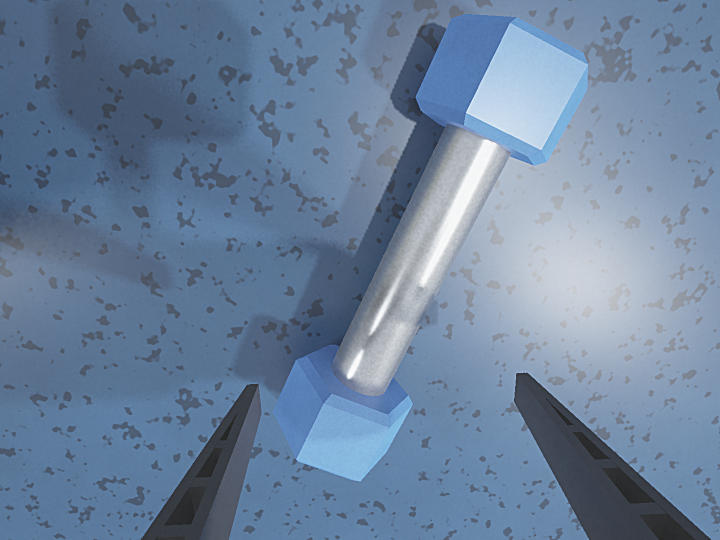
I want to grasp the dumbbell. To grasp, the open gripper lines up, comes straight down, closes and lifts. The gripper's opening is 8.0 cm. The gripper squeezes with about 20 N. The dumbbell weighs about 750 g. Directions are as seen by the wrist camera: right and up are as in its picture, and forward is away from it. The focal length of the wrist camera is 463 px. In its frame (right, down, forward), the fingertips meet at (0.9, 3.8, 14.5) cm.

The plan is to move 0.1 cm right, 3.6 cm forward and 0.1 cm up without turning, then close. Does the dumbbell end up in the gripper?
No.

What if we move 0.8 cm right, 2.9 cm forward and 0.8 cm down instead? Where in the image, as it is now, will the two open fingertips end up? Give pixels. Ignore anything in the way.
(298, 398) and (510, 389)
